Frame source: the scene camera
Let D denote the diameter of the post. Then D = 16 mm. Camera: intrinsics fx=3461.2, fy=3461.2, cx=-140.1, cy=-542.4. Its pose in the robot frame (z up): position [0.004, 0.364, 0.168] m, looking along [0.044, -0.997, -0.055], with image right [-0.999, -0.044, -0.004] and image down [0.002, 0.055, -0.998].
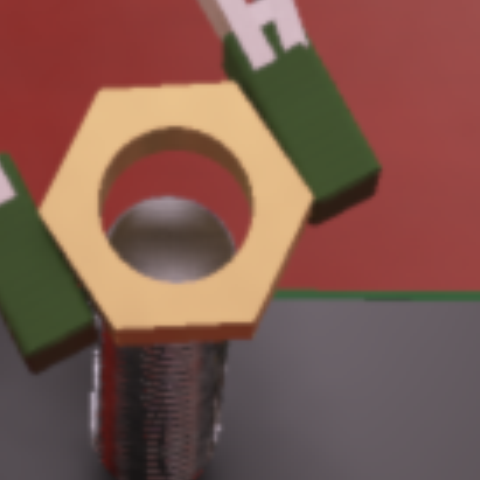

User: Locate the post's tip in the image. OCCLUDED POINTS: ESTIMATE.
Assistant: (170, 258)
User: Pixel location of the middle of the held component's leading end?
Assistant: (176, 225)
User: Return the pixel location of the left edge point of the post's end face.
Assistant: (106, 251)
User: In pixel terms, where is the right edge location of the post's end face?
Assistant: (234, 266)
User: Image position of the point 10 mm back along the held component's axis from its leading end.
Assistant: (175, 210)
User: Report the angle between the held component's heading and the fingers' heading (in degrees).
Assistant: 90
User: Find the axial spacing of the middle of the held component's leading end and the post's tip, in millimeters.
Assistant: 7.9
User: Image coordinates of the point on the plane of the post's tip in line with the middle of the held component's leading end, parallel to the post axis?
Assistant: (174, 252)
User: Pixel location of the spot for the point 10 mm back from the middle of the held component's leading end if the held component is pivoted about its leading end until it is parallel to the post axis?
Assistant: (180, 190)
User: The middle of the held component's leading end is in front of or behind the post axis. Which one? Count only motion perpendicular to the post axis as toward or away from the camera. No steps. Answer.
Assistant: Behind
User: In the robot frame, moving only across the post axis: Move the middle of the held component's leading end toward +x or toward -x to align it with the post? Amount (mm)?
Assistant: 0.5 mm +x
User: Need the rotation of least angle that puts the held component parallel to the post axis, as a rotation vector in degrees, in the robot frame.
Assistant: [13, -2, 2]
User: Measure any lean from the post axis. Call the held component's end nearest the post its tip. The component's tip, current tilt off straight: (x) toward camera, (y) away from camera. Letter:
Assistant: y
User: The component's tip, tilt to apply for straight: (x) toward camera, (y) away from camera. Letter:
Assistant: x
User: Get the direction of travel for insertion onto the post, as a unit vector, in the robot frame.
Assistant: [0.00, -0.79, -0.62]
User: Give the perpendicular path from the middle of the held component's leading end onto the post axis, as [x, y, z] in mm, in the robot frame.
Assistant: [0.5, 0.4, -0.6]
